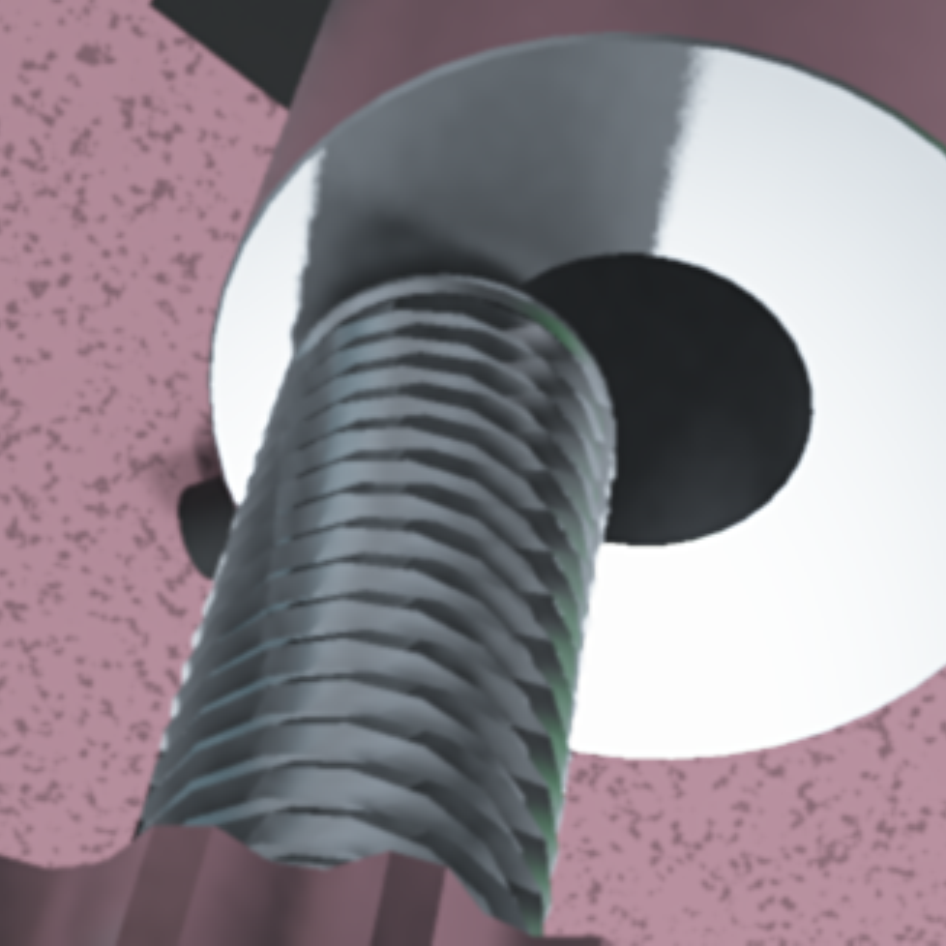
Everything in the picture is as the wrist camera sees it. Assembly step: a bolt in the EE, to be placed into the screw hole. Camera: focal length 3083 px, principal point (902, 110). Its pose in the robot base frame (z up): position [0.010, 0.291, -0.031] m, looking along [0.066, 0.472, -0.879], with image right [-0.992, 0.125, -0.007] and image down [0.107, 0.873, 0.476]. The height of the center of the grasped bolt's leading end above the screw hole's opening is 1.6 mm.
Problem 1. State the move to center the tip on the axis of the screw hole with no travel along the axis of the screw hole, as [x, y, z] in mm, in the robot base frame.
[-10.7, 1.7, 0.0]
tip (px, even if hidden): (449, 414)
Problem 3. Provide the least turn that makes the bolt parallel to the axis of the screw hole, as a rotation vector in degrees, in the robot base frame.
[-3, 1, 0]
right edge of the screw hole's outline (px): (811, 436)
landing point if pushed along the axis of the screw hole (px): (453, 398)
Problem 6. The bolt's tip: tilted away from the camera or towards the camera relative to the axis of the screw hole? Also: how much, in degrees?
away, 2.9 degrees
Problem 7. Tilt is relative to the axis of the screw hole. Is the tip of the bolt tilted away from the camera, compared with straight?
Yes
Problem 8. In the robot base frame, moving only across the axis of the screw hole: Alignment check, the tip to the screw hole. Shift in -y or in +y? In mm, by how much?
+y, 1.7 mm
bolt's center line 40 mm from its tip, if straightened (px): (333, 894)
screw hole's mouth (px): (637, 404)
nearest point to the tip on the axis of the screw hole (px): (635, 420)
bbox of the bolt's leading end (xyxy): [293, 279, 604, 544]
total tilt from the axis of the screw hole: 2.9 degrees
